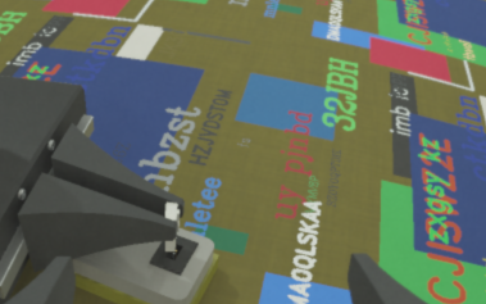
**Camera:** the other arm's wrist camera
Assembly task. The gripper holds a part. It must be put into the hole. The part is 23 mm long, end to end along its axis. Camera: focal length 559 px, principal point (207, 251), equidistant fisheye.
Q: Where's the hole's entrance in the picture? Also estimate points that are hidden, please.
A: (174, 251)

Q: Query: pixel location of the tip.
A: (170, 244)

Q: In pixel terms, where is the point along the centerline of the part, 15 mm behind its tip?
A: (171, 223)

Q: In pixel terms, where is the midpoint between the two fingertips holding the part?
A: (180, 220)

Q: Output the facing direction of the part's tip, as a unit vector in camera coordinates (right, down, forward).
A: [-0.06, 0.63, 0.77]

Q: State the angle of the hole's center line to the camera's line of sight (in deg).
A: 39.1

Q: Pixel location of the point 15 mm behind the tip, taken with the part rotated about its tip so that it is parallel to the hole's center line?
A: (171, 223)

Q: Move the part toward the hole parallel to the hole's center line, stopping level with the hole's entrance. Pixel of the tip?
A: (170, 250)

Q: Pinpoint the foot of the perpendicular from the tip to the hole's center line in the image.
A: (174, 246)

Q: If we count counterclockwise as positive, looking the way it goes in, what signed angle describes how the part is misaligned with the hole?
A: 22.1°

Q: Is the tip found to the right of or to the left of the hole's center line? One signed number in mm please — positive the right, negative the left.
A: -1.7

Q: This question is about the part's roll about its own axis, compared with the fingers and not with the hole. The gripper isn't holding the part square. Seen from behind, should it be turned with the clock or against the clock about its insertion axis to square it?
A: It should be turned with the clock.

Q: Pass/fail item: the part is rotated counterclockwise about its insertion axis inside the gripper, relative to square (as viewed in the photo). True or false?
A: True

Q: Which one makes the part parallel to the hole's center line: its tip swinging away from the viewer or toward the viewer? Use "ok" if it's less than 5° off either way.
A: ok
